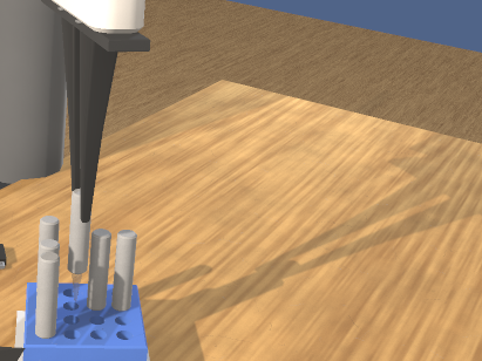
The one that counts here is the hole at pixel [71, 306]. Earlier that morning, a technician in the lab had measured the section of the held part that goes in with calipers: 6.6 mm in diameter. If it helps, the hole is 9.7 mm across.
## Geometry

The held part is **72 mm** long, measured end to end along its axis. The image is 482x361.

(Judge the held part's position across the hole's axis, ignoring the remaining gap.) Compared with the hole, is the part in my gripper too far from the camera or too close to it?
It's too close to the camera.
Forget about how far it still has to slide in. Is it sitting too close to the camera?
Yes
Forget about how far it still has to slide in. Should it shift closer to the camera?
No
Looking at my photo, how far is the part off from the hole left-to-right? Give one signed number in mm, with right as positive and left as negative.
+2.4 mm
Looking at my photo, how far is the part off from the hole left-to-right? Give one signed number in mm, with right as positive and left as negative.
+2.4 mm
